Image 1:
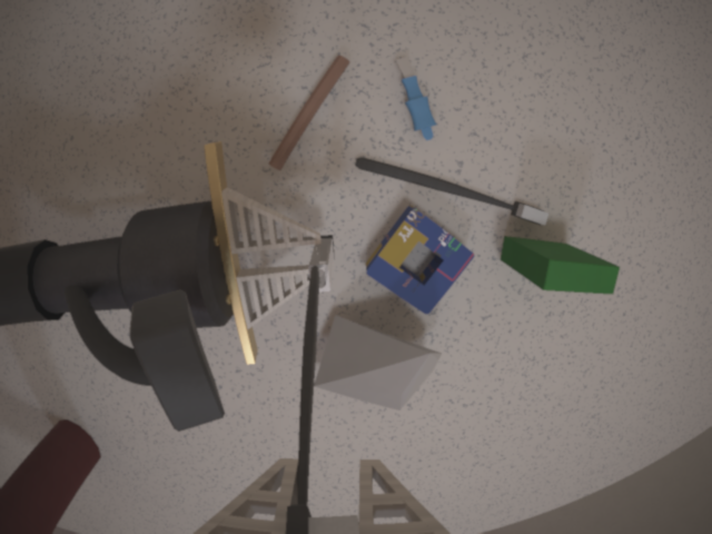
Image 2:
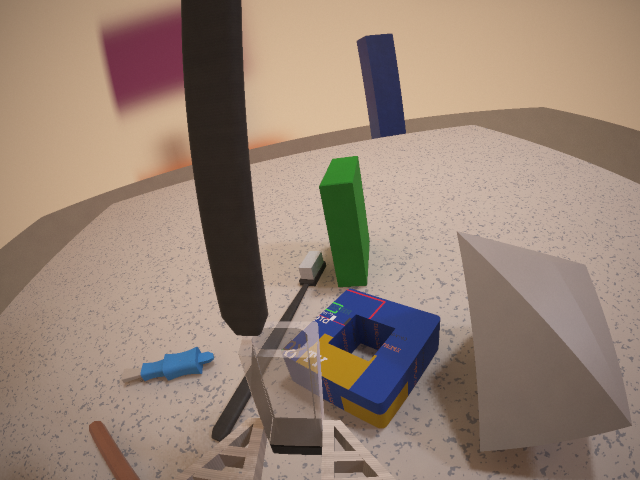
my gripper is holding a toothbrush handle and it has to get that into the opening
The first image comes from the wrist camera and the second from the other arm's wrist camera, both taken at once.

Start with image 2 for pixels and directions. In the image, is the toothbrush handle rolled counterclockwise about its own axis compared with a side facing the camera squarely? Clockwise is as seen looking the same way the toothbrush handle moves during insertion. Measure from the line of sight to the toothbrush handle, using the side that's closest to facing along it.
No
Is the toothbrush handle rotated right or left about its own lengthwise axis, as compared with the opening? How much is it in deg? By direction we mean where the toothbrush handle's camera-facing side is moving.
0°
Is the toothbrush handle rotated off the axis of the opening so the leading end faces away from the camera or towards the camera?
Towards
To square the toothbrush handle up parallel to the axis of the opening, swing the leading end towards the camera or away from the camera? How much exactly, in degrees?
3° away
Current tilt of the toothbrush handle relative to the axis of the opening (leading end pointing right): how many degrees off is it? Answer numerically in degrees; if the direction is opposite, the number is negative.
-1
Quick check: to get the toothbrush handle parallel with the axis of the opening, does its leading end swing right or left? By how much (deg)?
1° right
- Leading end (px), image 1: (315, 270)
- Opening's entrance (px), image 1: (319, 278)
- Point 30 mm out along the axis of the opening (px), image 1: (313, 311)
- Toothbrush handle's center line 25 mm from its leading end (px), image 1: (313, 297)
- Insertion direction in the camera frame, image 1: [-0.03, -0.40, 0.91]
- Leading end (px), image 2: (248, 331)
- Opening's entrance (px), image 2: (279, 338)
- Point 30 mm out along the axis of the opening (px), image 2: (256, 179)
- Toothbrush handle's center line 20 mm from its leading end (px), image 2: (229, 228)
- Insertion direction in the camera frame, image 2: [0.03, 0.88, 0.47]
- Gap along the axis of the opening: 2.6 mm
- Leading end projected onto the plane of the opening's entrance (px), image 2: (250, 341)
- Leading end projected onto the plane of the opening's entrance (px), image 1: (316, 268)
